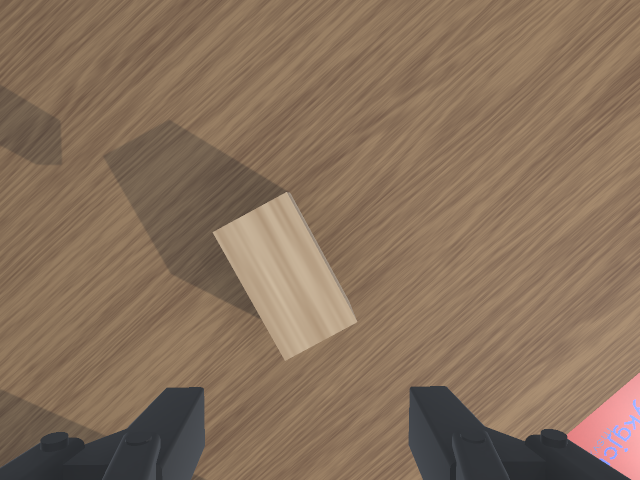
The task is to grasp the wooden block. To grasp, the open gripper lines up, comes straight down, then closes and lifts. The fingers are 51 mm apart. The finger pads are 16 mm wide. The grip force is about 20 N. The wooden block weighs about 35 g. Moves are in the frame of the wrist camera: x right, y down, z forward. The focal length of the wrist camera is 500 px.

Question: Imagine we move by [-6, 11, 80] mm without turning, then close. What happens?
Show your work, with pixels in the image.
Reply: Open fingertips: [234, 374] and [359, 373]
Their height above the table: 15 mm
Way in: clear.
Between the pads: nothing. They close 5 mm to the side of it.
Answer: The fingers miss it, and close on air.
